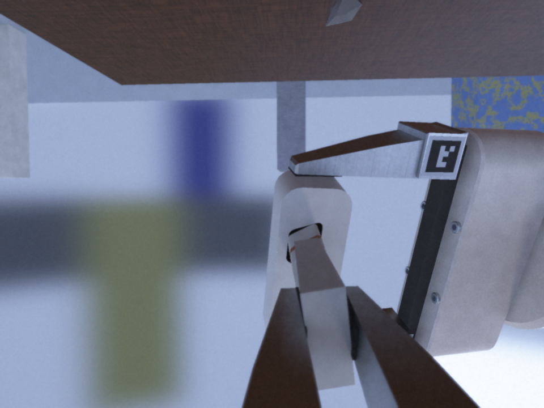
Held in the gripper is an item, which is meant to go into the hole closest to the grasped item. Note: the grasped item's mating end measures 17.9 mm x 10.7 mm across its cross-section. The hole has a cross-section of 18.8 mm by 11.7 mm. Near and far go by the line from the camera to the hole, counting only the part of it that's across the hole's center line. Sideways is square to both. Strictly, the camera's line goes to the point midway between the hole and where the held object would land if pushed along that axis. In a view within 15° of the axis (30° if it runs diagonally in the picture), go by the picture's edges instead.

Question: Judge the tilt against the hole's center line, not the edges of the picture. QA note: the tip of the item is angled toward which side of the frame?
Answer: Right
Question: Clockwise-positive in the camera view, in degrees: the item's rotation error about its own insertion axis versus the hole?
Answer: -14°
